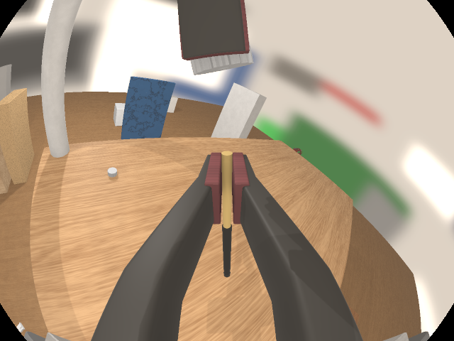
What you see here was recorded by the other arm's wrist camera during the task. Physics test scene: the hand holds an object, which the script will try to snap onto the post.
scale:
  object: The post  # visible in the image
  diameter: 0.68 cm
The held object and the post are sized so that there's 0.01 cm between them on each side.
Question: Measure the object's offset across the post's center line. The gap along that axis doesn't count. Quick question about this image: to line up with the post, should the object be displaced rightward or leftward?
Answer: It should be displaced rightward.
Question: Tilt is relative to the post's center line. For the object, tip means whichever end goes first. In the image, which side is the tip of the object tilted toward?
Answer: Right
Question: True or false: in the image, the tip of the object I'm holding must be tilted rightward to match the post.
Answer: False
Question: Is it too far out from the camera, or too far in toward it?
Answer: Too far in toward the camera, 3.2 mm.
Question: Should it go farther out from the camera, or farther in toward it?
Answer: Farther out from the camera, 3.2 mm.
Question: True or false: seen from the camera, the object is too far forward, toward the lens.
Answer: True
